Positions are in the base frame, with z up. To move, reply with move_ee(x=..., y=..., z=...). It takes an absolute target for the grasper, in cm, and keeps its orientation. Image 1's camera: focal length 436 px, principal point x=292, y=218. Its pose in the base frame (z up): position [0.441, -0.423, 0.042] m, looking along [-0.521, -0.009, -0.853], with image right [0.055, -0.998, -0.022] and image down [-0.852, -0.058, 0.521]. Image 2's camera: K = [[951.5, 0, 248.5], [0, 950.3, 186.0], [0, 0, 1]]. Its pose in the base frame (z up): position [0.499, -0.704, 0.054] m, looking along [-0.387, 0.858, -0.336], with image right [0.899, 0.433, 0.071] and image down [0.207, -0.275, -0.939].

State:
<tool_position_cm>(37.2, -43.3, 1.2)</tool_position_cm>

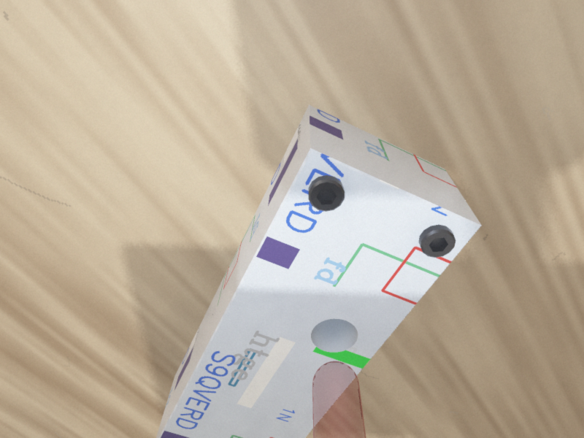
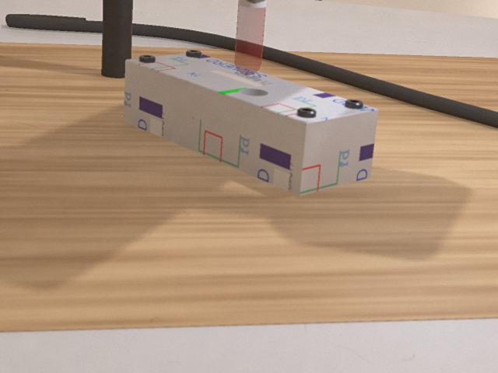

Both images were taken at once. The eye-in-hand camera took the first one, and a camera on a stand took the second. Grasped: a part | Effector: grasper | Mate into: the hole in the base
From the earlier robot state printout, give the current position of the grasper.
(37.2, -43.3, 1.2)
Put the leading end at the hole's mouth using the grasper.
move_ee(x=37.5, y=-43.3, z=0.7)
